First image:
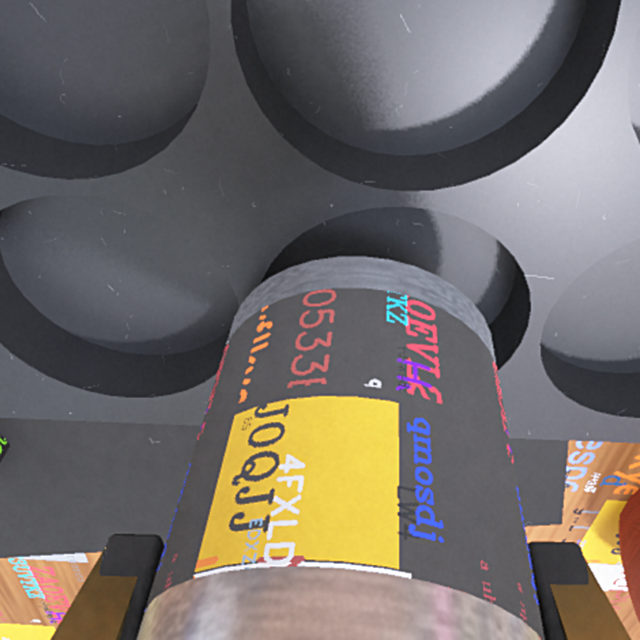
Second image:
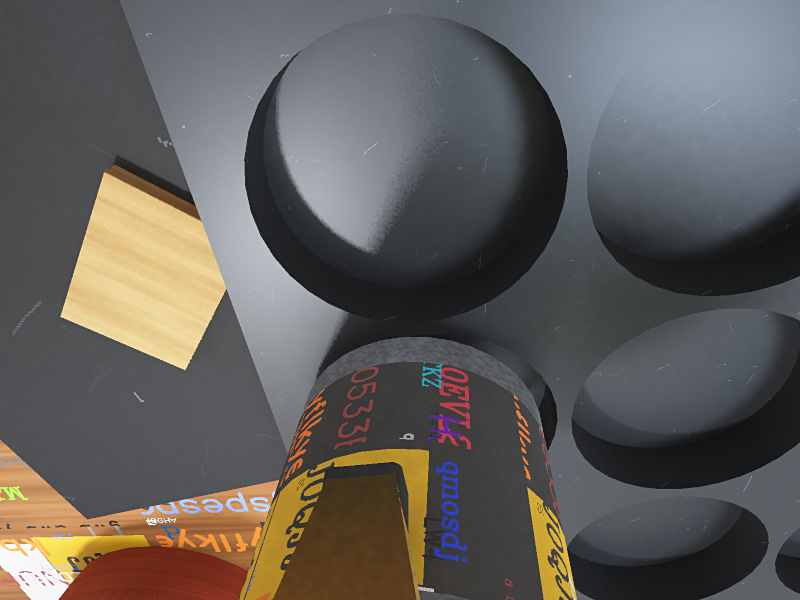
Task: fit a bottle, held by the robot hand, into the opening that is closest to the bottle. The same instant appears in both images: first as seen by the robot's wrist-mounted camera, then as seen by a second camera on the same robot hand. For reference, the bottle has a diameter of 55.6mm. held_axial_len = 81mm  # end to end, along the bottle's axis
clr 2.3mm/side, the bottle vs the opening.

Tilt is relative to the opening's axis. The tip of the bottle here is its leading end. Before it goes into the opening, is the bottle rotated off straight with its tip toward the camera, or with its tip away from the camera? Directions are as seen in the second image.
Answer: It's rotated with its tip away from the camera.
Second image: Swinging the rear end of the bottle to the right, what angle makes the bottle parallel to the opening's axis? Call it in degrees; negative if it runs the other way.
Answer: +3
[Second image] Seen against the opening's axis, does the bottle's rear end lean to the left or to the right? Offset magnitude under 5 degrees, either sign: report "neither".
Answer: neither
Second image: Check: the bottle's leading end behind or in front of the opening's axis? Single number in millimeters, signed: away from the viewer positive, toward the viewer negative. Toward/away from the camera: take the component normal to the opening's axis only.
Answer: -7
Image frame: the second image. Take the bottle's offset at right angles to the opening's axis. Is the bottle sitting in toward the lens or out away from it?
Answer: in
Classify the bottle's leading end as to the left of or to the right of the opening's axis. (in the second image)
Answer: Left
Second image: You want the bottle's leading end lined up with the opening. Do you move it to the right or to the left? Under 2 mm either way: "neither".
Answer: Right
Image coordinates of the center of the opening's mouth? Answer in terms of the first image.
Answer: [391, 321]
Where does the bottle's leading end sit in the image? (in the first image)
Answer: [360, 348]
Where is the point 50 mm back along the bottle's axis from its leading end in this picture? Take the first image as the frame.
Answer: [343, 608]
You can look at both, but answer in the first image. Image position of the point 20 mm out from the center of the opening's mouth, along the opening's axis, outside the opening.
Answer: [396, 394]
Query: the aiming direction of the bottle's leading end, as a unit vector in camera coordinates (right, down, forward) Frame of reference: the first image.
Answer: [0.08, -0.61, 0.79]
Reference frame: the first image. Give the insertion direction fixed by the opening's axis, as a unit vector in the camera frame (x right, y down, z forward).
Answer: [0.03, -0.58, 0.82]
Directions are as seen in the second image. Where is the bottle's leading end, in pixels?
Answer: [420, 426]
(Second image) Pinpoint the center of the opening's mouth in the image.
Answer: [436, 428]
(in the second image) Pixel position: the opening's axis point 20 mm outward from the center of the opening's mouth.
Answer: [438, 496]
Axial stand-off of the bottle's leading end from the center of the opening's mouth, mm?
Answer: 5 mm
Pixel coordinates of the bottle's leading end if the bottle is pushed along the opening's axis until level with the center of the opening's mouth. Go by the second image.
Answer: [420, 410]
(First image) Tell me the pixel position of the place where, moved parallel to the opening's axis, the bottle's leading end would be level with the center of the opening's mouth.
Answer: [360, 330]
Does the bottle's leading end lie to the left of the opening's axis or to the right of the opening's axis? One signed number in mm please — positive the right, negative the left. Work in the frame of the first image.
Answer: -7
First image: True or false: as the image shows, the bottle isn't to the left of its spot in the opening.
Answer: False
